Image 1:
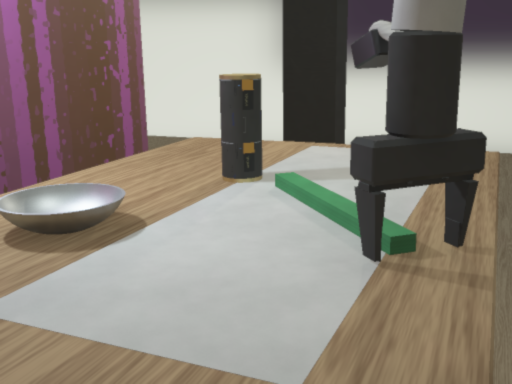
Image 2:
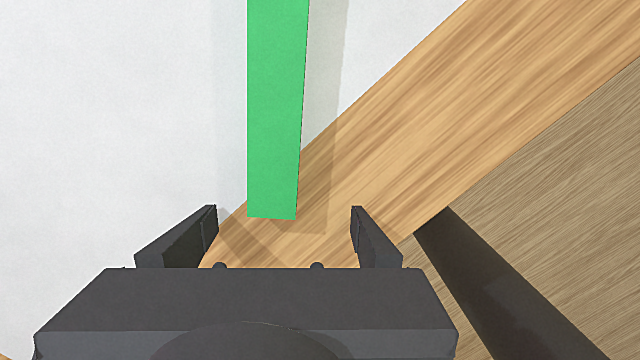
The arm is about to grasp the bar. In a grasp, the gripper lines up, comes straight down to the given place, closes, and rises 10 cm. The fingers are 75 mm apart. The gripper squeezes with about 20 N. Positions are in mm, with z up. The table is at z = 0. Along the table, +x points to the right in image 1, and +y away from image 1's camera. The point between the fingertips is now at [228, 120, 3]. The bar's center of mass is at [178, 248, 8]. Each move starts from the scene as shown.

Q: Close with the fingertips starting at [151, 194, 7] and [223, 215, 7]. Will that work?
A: Yes.

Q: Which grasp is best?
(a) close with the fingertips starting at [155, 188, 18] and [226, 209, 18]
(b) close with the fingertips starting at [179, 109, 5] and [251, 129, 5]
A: (b)

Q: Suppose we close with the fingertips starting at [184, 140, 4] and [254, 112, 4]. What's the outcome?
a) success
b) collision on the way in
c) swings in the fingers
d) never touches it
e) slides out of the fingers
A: e

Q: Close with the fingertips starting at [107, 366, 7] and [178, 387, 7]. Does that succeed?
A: Yes

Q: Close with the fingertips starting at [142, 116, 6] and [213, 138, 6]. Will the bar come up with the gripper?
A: No

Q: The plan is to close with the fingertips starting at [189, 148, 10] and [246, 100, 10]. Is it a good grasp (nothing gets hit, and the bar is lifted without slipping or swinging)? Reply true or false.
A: false

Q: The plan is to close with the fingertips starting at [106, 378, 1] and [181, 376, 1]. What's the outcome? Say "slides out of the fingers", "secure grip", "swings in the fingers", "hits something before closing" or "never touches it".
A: hits something before closing

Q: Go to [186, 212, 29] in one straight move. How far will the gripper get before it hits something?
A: All the way
